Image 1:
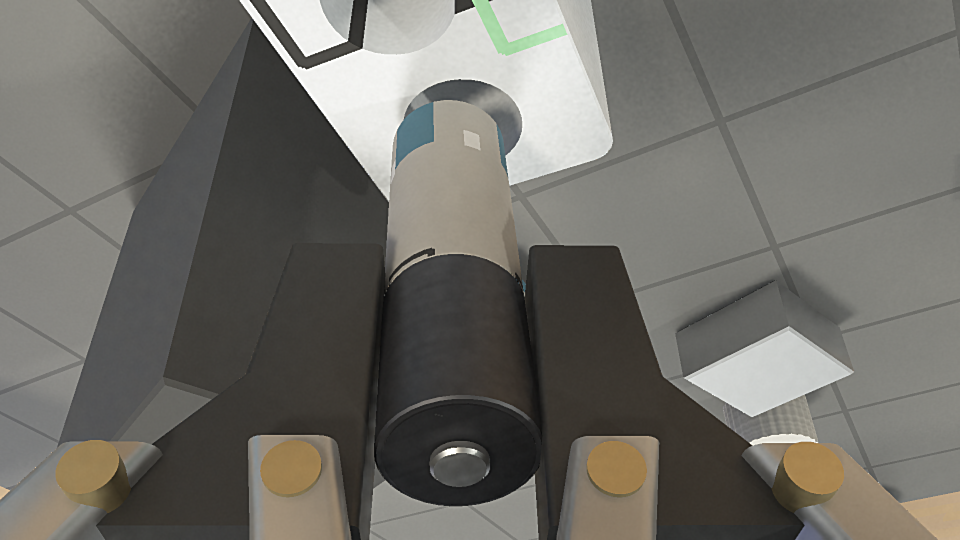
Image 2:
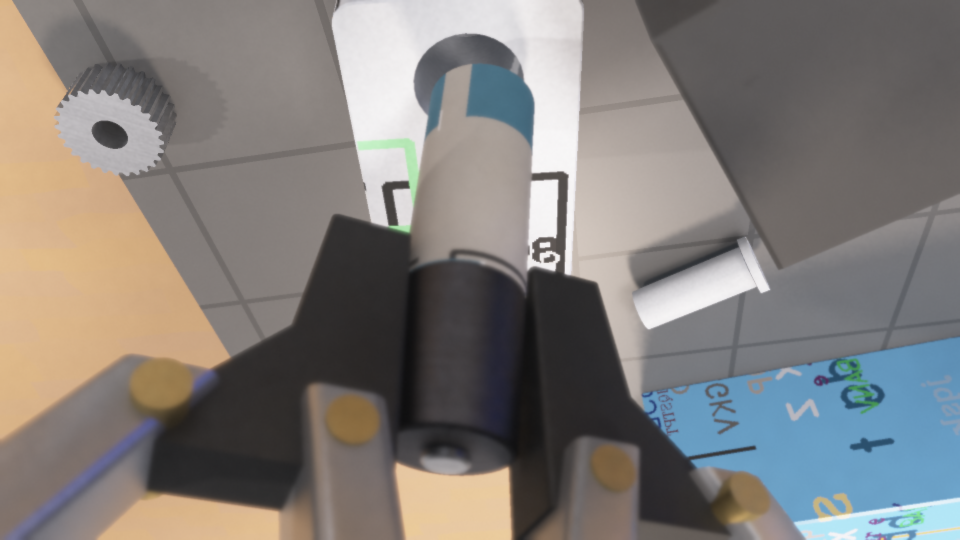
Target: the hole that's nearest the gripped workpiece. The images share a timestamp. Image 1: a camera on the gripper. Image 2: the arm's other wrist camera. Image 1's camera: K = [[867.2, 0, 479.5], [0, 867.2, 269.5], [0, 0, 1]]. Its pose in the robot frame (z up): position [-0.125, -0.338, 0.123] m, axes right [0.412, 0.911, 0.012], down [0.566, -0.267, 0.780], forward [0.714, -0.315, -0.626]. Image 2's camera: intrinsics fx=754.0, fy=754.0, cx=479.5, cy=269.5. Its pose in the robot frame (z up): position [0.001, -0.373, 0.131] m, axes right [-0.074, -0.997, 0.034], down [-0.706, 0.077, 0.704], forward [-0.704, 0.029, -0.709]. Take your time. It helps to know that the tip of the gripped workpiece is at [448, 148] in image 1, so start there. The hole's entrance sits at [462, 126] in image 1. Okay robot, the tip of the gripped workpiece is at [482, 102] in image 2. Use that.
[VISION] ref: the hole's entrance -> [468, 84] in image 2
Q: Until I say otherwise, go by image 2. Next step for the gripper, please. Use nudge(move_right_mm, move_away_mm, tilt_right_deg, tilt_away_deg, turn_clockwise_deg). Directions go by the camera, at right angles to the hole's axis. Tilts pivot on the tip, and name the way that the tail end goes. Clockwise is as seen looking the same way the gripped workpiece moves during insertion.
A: nudge(-1.8, -0.5, 7, -11, 0)
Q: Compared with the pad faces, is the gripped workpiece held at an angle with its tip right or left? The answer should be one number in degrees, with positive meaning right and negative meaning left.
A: 1.7
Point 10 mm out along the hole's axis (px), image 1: [462, 181]
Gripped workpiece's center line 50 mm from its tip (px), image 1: [459, 457]
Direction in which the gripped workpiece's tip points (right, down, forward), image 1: [-0.05, -0.62, 0.78]
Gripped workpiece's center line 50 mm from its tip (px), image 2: [446, 453]
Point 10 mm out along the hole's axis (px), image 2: [470, 125]
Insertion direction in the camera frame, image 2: [-0.03, -0.70, 0.71]
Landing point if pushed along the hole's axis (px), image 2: [481, 87]
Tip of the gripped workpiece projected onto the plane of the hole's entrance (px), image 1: [448, 128]
